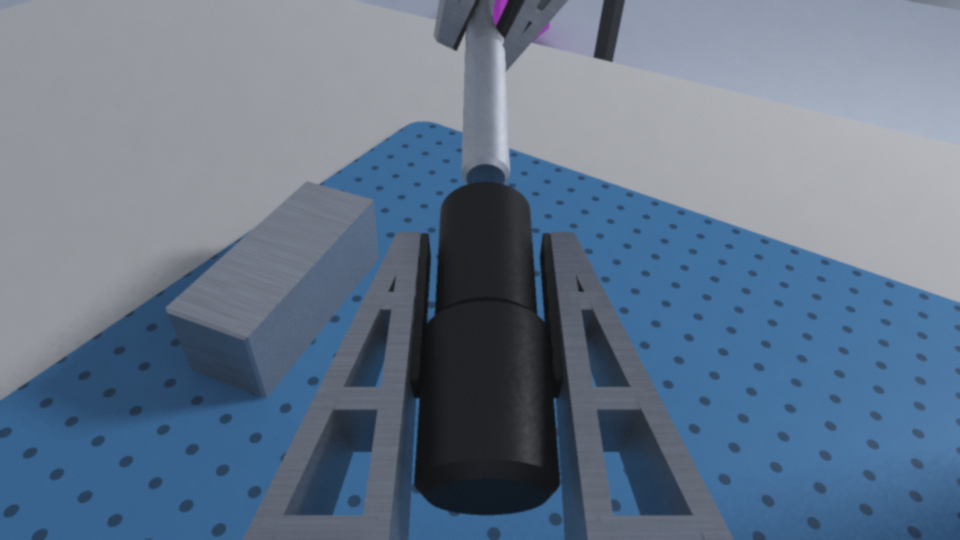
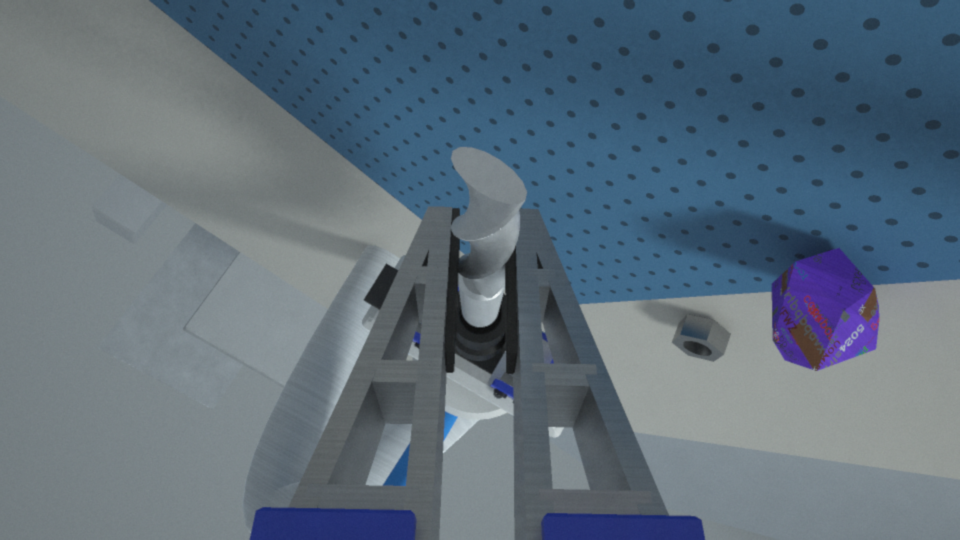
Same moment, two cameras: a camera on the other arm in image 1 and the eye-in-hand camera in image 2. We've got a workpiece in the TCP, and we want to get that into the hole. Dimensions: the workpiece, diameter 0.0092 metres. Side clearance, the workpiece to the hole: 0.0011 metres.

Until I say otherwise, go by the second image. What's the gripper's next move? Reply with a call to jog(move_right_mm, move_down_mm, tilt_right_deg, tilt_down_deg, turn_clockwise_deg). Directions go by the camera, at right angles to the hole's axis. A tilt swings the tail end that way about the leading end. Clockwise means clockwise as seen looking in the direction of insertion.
jog(0.2, -0.5, 0, 0, 0)
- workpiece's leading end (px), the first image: (485, 178)
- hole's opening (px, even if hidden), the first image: (485, 214)
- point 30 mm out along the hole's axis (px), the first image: (484, 109)
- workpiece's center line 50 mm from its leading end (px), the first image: (484, 31)
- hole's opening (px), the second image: (480, 312)
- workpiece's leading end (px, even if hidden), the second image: (480, 309)
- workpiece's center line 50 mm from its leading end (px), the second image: (482, 265)
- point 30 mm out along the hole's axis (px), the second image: (481, 292)
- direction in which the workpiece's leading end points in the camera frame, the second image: [-0.01, 0.21, 0.98]
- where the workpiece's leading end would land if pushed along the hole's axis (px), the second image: (479, 314)
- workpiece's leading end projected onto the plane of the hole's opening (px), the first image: (485, 212)
